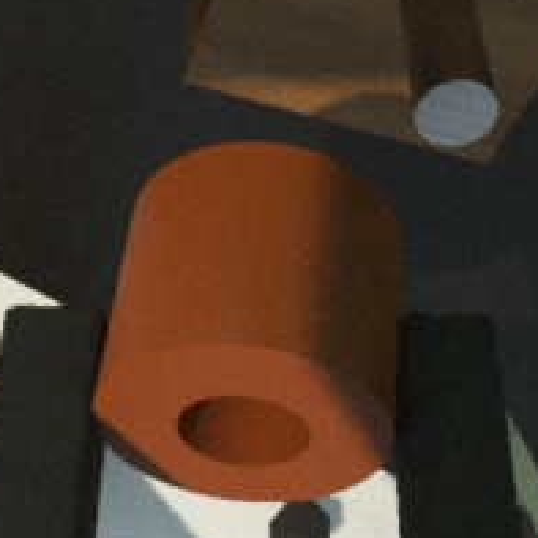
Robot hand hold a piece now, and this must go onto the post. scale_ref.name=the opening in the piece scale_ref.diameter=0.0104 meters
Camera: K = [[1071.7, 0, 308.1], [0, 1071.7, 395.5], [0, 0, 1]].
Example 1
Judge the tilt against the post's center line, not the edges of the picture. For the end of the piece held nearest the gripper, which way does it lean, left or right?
left
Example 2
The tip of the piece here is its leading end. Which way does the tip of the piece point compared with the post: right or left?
Right
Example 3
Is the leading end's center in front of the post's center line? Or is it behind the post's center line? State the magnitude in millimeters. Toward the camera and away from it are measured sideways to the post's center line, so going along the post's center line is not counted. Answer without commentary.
Behind, 2.0 mm
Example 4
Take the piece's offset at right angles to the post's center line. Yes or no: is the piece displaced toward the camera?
No
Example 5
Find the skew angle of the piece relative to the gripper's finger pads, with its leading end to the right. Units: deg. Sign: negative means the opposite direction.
5
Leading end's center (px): (266, 238)
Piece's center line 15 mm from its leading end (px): (249, 381)
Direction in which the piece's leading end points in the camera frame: [0.07, -0.84, 0.54]
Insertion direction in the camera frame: [-0.04, -0.82, 0.57]
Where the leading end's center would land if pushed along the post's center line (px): (265, 152)
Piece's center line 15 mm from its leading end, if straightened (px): (269, 377)
